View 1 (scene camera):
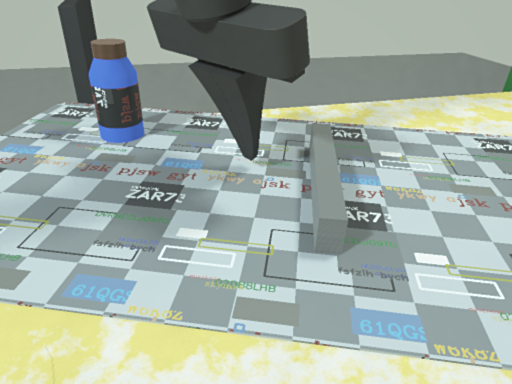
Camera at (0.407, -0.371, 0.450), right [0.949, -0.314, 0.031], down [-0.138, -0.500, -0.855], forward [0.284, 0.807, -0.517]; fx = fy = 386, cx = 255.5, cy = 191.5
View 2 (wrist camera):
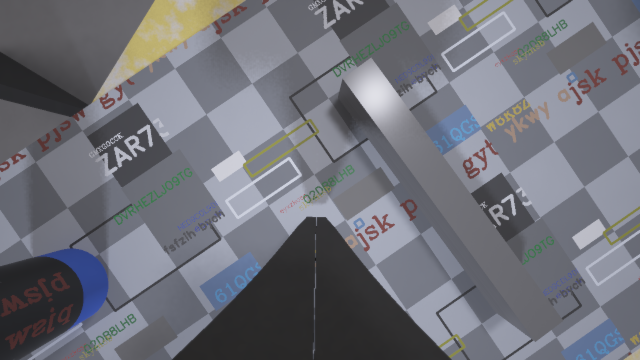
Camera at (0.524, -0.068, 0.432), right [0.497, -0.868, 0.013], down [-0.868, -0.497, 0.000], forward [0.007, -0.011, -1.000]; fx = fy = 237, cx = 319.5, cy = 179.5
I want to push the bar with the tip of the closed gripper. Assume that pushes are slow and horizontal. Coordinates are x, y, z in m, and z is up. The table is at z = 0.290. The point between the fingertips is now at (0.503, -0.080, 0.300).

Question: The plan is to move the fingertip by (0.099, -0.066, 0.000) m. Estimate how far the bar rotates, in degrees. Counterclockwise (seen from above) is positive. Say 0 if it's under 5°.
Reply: -46
